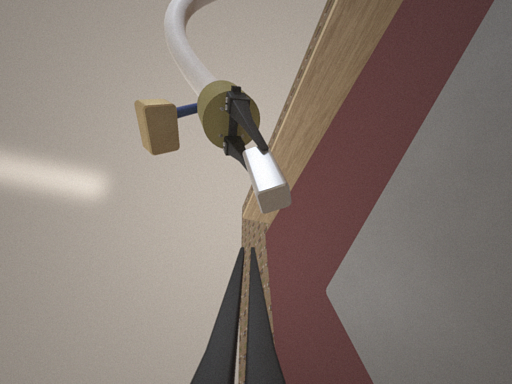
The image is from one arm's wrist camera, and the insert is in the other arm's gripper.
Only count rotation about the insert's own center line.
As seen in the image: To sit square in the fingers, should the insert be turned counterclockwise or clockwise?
Clockwise
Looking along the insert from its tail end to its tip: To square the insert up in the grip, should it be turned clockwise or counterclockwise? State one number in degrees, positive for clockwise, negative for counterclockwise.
-23
